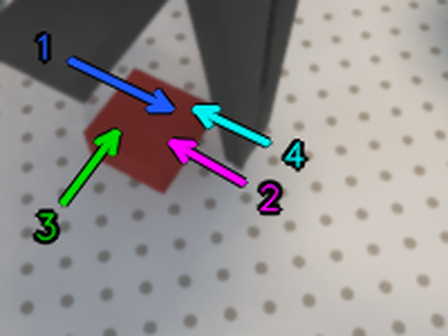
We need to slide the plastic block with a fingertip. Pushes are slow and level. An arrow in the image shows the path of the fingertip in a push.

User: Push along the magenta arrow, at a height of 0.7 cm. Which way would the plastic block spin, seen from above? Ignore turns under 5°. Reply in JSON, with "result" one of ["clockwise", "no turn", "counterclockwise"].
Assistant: {"result": "no turn"}
